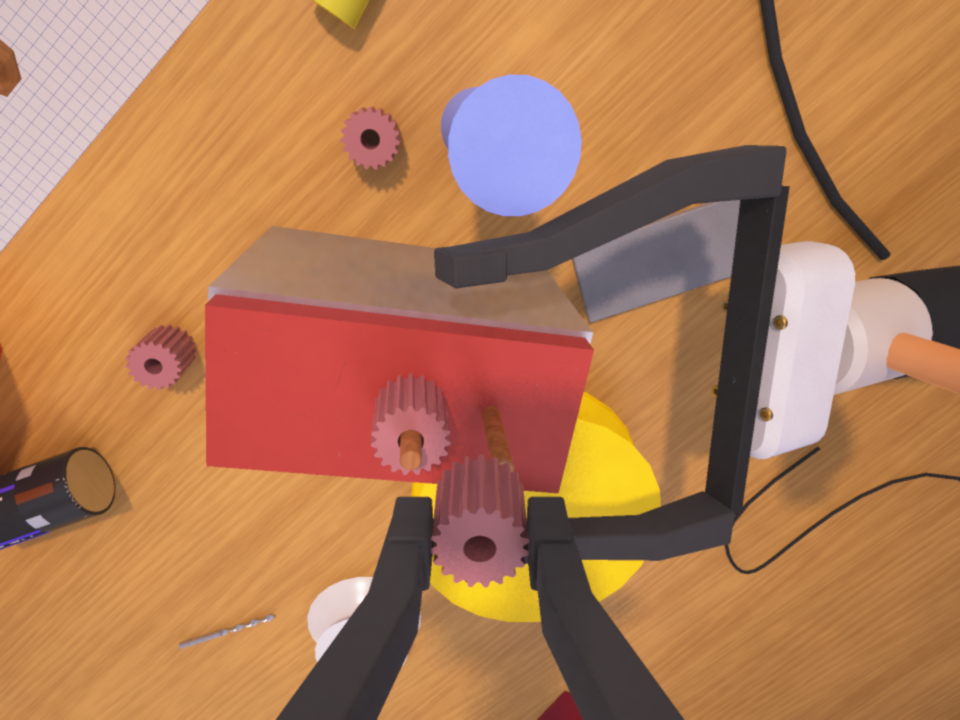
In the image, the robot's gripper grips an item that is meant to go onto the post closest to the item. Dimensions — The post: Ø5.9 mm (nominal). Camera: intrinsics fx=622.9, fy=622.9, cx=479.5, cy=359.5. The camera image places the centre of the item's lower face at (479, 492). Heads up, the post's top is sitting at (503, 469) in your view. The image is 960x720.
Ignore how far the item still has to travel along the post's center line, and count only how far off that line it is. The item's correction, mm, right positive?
7.4 mm
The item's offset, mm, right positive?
-7.4 mm
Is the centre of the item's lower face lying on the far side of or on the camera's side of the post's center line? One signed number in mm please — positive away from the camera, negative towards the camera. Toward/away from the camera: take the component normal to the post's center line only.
-1.7
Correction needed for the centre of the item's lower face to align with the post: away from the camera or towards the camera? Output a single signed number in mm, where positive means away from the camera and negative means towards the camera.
1.7
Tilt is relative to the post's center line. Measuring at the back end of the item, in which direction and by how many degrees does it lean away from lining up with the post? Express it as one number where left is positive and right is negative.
+5°
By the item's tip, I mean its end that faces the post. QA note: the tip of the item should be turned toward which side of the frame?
Left
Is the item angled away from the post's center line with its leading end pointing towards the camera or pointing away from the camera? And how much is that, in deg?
Away, 1 degree
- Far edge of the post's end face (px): (505, 476)
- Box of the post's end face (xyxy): [495, 461, 512, 476]
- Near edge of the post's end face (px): (502, 462)
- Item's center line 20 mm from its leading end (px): (479, 544)
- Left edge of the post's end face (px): (495, 471)
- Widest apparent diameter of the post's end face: 18 px
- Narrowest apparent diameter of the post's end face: 15 px
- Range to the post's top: 17.2 cm
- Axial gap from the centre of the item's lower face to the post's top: 10.3 mm
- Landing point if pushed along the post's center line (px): (476, 469)
